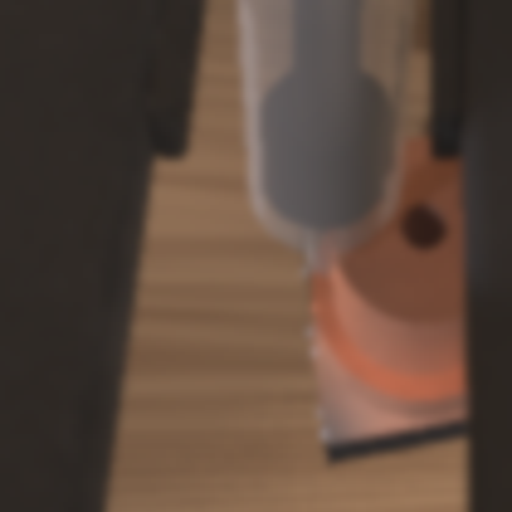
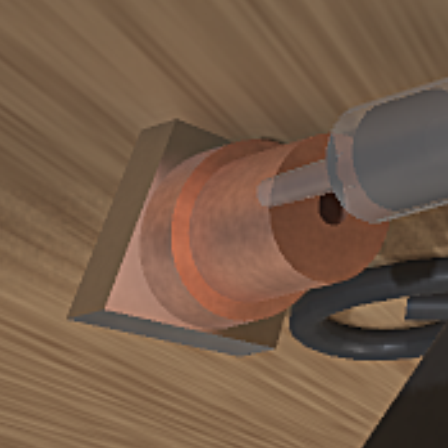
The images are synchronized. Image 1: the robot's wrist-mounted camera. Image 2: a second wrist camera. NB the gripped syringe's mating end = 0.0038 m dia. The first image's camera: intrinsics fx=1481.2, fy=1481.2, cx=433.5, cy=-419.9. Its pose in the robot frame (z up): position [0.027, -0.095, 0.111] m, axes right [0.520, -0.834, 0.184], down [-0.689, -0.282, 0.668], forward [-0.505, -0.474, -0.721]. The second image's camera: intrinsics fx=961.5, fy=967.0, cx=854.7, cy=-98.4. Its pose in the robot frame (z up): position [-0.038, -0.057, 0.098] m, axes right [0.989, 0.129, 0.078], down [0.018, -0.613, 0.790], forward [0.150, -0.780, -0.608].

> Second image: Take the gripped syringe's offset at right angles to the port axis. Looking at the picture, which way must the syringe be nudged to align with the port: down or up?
Down
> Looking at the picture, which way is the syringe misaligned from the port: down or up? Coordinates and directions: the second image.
Up
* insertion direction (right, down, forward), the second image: [-0.92, 0.29, 0.27]
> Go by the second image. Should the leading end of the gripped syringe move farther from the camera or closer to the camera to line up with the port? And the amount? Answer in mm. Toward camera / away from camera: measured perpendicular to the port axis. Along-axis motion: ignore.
9 mm farther
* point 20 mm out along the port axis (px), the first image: (429, 117)
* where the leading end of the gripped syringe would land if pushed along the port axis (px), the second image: (263, 194)
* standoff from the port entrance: 1 mm
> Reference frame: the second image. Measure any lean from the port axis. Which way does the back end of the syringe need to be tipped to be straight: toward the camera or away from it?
The back end needs to be tipped toward the camera.
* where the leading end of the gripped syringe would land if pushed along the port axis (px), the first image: (325, 261)
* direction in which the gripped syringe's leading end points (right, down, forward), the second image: [-0.93, 0.30, 0.23]
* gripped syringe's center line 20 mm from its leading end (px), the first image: (326, 141)
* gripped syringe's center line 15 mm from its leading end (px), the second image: (381, 159)
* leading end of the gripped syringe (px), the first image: (325, 257)
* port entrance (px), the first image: (424, 226)
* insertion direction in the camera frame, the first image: [-0.03, 0.74, 0.68]
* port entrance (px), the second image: (334, 205)
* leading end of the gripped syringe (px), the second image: (269, 192)
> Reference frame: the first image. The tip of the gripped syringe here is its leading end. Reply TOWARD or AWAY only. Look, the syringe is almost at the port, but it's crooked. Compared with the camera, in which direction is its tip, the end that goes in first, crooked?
TOWARD
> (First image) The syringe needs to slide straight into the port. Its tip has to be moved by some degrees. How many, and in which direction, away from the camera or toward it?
2 degrees, away from the camera.
